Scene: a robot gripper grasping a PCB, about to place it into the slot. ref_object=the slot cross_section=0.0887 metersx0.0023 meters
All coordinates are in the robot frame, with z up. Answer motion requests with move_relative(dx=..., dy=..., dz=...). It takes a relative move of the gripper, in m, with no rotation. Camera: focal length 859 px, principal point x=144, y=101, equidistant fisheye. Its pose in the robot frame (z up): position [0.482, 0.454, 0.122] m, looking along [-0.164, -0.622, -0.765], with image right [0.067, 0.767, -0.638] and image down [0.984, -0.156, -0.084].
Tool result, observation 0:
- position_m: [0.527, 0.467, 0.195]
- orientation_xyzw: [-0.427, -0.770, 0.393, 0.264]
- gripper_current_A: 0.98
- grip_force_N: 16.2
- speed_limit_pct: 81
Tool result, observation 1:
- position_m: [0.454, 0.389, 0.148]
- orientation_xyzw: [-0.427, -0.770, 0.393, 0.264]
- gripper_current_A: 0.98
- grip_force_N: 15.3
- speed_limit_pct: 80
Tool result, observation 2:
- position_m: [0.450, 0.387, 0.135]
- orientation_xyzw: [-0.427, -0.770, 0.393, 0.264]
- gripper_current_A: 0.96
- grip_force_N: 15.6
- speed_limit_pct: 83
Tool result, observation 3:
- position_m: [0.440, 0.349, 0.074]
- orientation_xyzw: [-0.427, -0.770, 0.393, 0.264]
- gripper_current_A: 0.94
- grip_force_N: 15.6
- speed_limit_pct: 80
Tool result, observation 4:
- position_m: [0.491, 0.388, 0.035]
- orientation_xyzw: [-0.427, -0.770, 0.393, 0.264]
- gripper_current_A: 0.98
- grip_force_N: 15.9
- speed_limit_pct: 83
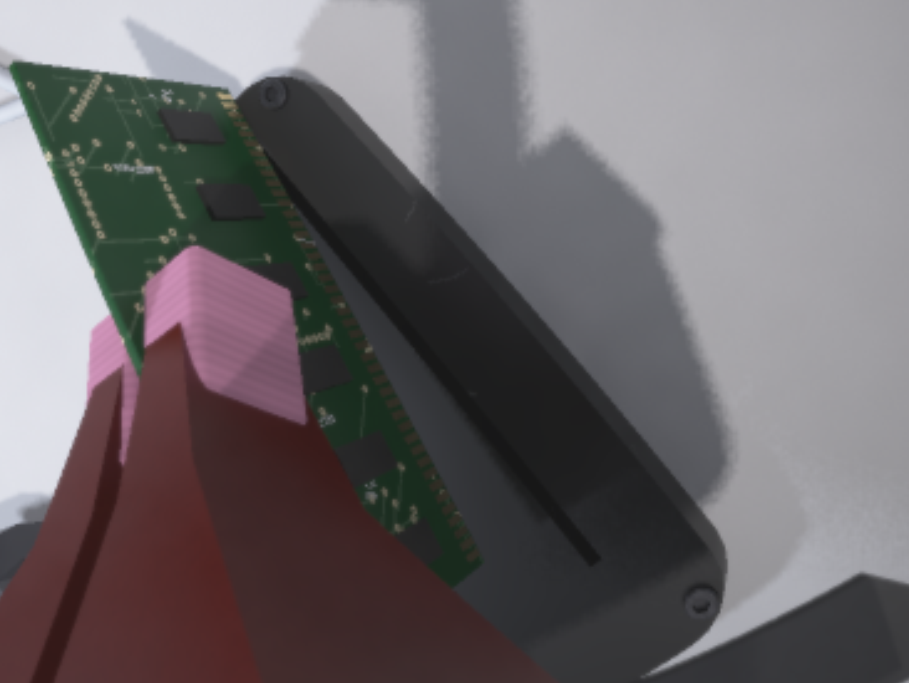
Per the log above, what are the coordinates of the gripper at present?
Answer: [0.491, 0.388, 0.035]
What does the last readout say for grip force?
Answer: 15.9 N
